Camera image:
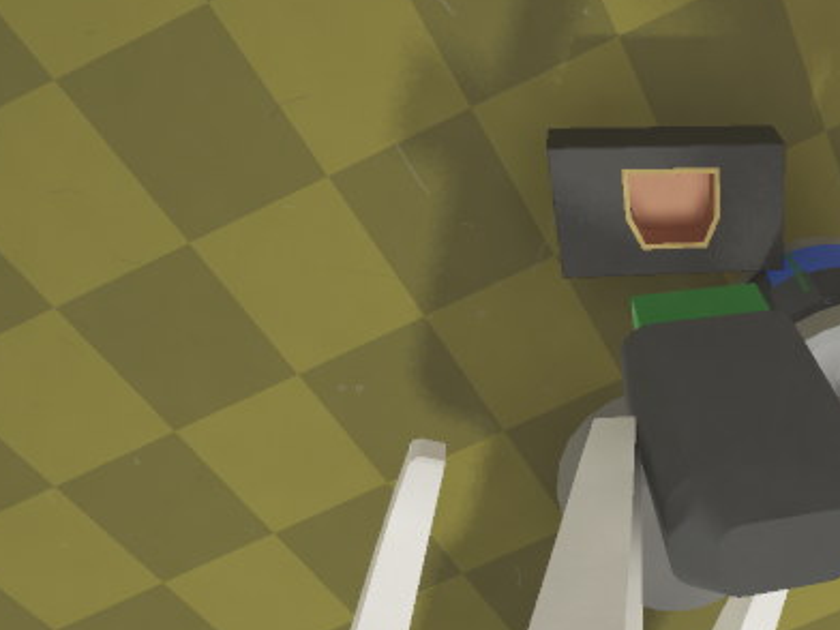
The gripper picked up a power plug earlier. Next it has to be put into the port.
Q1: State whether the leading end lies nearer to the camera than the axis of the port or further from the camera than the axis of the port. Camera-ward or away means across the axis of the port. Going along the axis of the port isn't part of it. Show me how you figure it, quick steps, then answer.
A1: Leading end at (695, 333), port at (672, 209)
Gap along the axis ≈ 82.2 mm
Pushed straight in, it lands at (659, 183)
Its miss has a component of 28.6 px nearer to the camera
Scale that way ≈ 4.67 px/mm
Offset = 28.6 / 4.67 = 6.1 mm
Answer: Nearer
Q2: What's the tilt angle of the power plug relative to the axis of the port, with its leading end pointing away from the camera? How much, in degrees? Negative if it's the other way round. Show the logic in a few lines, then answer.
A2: Leading end at (695, 333)
50 mm back along its center line: (784, 543)
If it were straight, that would be at (740, 518)
The difference has a component of 36.8 px further from the camera
At about 7.19 px/mm, that's 36.8 / 7.19 = 5.1 mm
Its back end leans asin(5.1 / 50) = 6° that way, so its leading end points nearer to the camera
Answer: -6
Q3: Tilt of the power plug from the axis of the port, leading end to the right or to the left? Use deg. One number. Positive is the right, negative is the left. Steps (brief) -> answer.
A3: Leading end at (695, 333)
50 mm back along its center line: (784, 543)
If it were straight, that would be at (740, 518)
The difference has a component of 37.1 px to the right
At about 8.92 px/mm, that's 37.1 / 8.92 = 4.2 mm
Its back end leans asin(4.2 / 50) = 5° that way, so its leading end points to the left
Answer: -5
